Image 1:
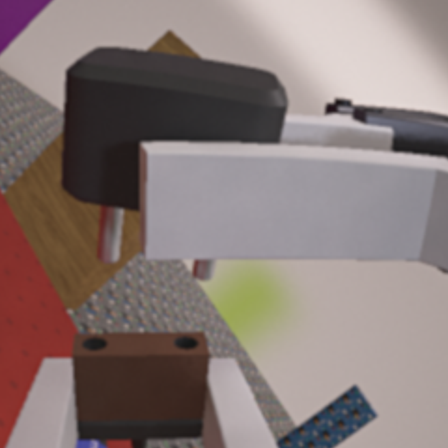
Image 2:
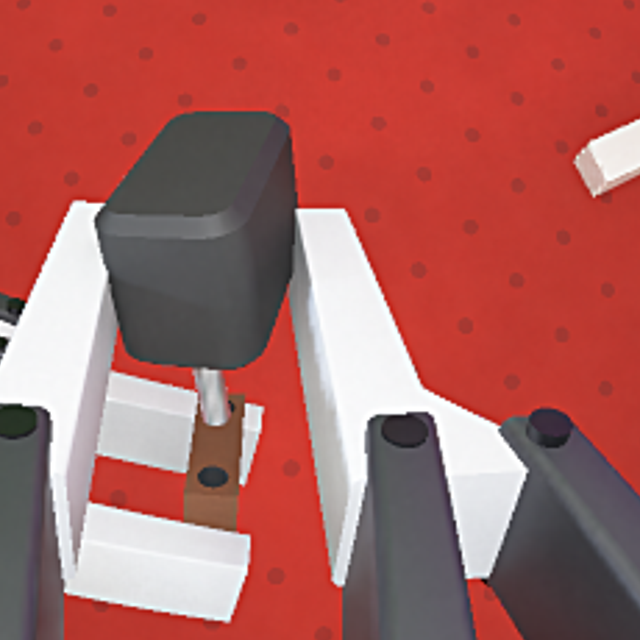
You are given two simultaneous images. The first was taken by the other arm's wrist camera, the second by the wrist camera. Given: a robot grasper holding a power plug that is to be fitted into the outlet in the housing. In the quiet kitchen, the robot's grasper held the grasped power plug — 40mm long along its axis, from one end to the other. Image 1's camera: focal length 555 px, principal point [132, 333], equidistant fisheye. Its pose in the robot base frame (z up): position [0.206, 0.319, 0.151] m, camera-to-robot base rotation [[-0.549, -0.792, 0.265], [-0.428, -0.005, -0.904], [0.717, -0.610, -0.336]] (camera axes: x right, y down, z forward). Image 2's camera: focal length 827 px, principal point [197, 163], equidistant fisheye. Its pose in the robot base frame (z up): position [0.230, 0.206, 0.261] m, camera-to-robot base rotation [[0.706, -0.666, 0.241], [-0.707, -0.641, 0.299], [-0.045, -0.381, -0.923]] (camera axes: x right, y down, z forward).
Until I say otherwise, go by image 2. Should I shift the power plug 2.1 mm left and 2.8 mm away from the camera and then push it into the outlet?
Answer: No. Tilt the power plug's back end 9.4° right and 4.4° away from the camera, pivoting on its tip. Twist it 12.2° counterclockwise, as seen from its back end. Then make that move, and push it straight in.
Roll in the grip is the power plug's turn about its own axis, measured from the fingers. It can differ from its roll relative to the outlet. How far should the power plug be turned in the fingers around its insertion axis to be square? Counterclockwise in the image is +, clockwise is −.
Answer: 16.3°
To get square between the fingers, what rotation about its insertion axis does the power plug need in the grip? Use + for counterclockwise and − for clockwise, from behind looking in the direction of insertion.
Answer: 16.3°
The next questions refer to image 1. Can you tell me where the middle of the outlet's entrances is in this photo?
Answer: [140, 343]
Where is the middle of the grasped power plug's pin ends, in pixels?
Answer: [154, 267]
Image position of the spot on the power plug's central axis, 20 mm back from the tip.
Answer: [167, 174]
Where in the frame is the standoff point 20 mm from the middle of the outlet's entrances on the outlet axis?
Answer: [141, 253]
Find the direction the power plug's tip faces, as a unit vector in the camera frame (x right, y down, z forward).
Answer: [-0.09, 0.76, 0.64]
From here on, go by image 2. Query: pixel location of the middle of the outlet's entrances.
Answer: [217, 440]
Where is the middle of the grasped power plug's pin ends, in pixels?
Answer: [233, 378]
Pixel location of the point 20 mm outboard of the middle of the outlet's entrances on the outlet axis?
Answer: [221, 349]
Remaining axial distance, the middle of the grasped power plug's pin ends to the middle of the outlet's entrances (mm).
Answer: 16.2 mm
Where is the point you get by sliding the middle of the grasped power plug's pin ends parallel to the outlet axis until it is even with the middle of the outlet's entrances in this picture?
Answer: [228, 451]
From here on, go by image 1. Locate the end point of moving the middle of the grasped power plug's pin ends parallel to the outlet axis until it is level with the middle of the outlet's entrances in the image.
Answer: [152, 337]
